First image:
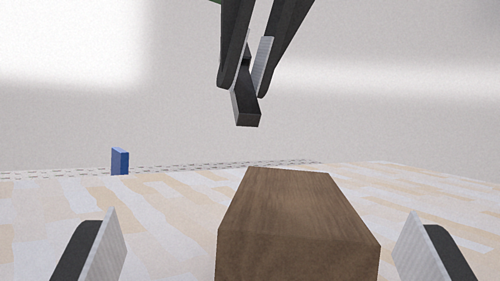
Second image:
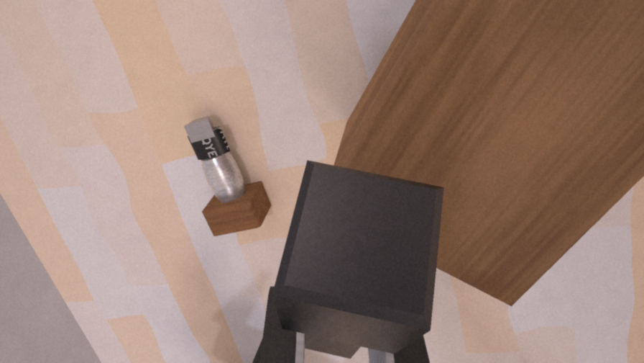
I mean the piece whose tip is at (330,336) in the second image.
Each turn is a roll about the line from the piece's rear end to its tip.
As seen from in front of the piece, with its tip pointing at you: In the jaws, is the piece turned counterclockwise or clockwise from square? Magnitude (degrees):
12° counterclockwise
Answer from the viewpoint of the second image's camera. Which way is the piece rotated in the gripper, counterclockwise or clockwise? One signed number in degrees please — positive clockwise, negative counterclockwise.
12
